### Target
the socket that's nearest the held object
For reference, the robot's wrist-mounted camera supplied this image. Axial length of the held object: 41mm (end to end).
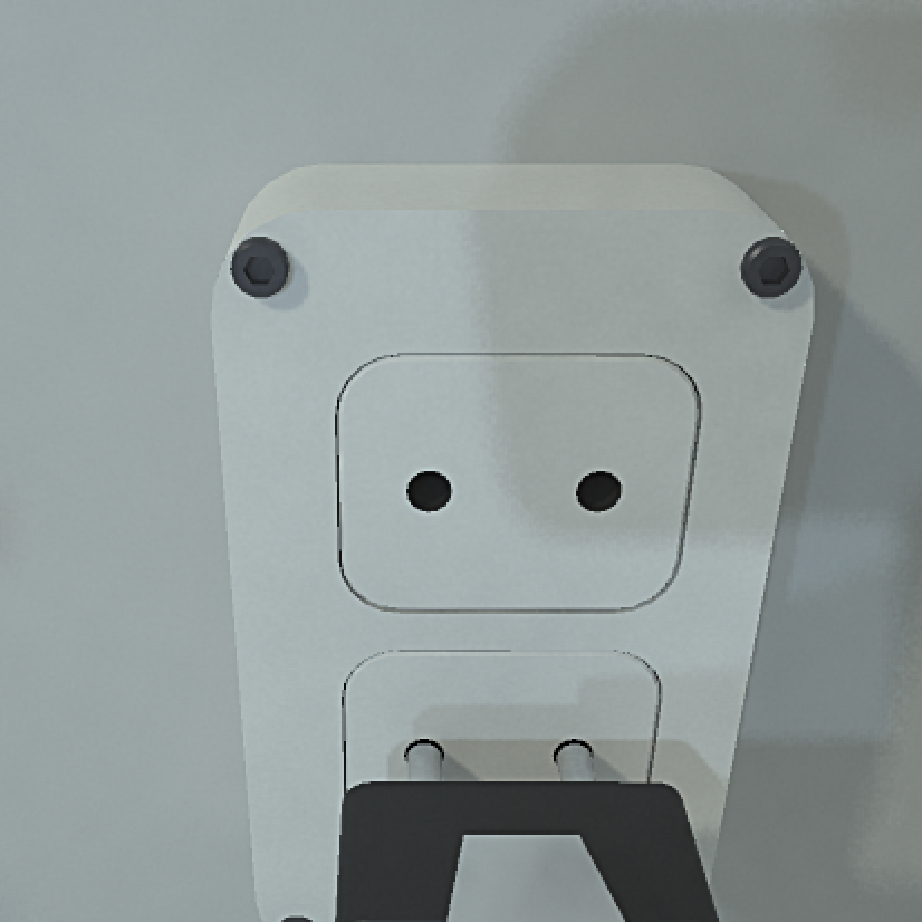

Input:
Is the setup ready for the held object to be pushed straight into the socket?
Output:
Yes. It's lined up and straight, so slide it straight in.
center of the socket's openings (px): [498, 755]
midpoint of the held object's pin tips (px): [498, 755]
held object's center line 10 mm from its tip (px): [504, 806]
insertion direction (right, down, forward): [0.00, -0.54, 0.84]

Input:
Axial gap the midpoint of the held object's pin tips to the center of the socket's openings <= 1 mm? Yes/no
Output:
yes
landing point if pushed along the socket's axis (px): [498, 754]
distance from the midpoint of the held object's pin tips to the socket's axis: 0.0 mm
